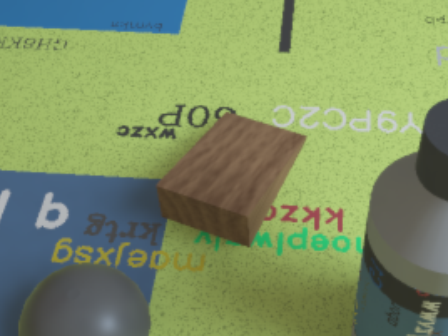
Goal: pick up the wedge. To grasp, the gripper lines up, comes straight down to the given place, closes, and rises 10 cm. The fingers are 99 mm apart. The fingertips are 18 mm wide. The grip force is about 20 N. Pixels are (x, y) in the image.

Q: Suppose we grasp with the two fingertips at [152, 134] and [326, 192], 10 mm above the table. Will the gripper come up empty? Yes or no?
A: No
